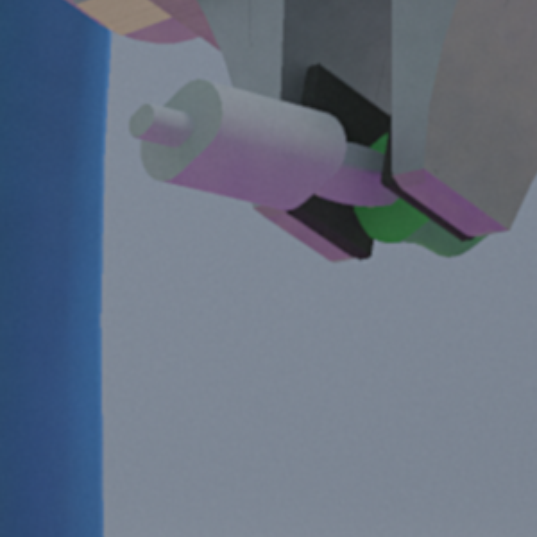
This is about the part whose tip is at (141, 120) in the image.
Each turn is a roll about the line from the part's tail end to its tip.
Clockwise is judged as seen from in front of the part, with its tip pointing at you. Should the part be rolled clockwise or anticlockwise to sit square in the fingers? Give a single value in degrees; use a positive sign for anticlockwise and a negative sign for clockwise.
-26
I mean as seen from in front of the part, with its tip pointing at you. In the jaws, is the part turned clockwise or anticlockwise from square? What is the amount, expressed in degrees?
Anticlockwise, 26°
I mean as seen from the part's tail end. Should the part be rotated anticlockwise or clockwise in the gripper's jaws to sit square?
Anticlockwise
